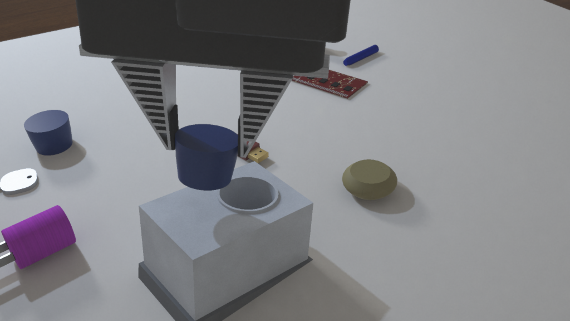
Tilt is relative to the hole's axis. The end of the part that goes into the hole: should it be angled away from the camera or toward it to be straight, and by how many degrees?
Away from the camera, 4.0°

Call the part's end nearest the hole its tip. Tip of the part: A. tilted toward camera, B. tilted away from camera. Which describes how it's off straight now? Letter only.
A

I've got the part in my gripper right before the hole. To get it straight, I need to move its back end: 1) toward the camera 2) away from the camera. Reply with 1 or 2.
1

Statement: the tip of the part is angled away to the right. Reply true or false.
false

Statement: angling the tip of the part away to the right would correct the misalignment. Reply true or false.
true

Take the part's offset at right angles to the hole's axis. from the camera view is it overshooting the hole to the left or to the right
to the left

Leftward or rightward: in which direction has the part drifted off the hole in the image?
Leftward

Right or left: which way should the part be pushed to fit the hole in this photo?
It should be pushed to the right.

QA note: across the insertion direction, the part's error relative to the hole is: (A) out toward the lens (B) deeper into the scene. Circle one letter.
A

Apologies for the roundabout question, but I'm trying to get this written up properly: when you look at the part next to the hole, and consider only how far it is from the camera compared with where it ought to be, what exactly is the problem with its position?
It's too close to the camera

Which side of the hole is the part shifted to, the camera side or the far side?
The camera side, 12.6 mm.
